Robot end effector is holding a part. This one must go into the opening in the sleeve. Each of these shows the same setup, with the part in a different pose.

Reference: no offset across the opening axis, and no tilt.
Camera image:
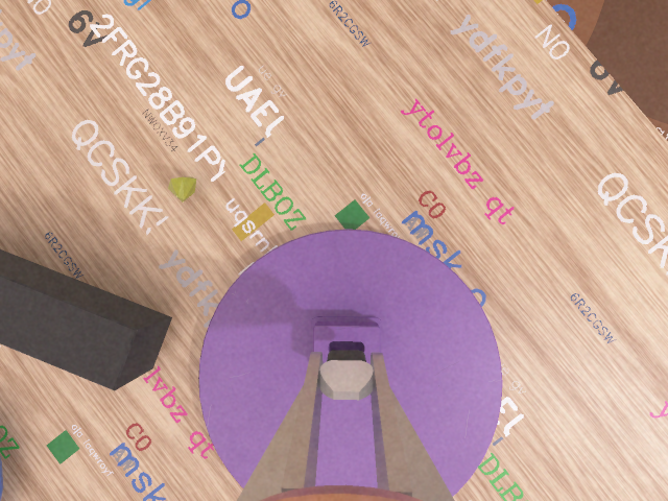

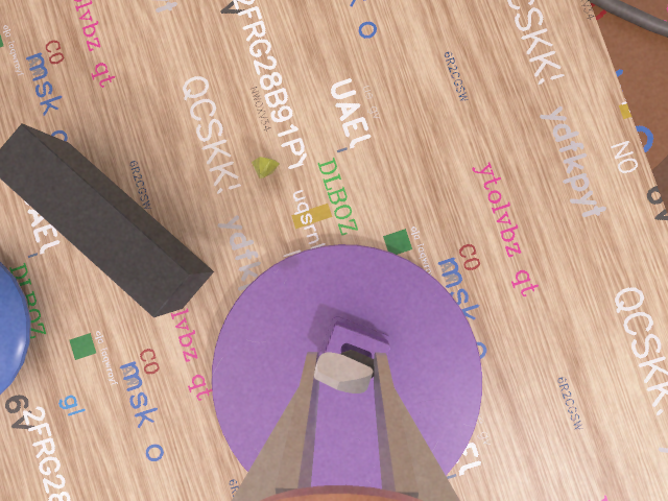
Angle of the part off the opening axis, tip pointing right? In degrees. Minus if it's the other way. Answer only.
+19

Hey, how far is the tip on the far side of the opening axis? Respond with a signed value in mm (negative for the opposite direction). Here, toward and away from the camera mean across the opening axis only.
-5.4

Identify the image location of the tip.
[363, 361]

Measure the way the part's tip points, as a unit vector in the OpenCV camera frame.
[0.38, 0.16, 0.91]

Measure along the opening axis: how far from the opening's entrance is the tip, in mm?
30.0 mm
